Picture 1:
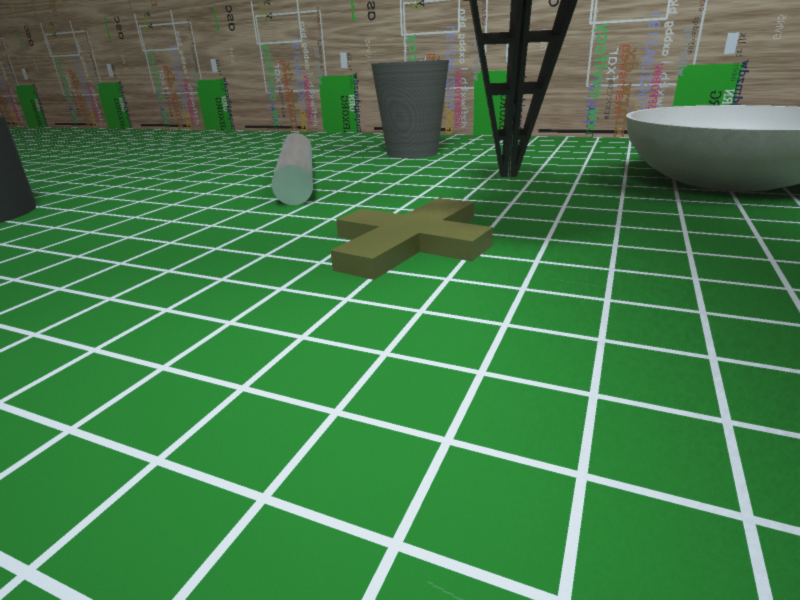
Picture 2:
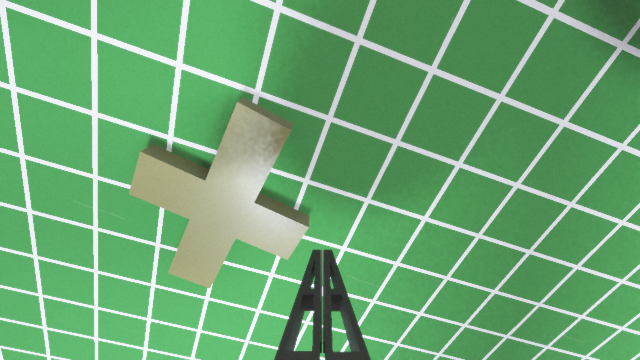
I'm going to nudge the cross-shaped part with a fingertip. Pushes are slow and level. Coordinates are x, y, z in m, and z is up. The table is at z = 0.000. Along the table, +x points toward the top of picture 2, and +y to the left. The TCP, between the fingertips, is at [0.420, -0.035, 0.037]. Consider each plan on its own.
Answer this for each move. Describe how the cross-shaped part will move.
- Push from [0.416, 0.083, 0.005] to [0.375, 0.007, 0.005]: It slides, and turns counterclockwise by about 45° (seen from above).
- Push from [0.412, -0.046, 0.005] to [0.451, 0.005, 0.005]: It slides, and turns counterclockwise by about 25° (seen from above).
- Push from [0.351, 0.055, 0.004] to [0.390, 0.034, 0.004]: It slides along with almost no turn.
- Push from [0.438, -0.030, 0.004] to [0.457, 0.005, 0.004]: It slides, and turns counterclockwise by about 25° (seen from above).
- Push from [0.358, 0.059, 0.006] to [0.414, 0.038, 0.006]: It slides, and turns clockwise by about 15° (seen from above).
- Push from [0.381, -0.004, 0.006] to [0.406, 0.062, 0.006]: It slides, and turns clockwise by about 45° (seen from above).
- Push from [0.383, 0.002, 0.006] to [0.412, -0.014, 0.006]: It slides, and turns counterclockwise by about 20° (seen from above).
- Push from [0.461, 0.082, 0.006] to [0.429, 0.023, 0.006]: It slides along with almost no turn.
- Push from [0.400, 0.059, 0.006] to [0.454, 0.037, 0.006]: It slides, and turns clockwise by about 35° (seen from above).
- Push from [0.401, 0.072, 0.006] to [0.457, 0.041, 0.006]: It slides, and turns clockwise by about 30° (seen from above).
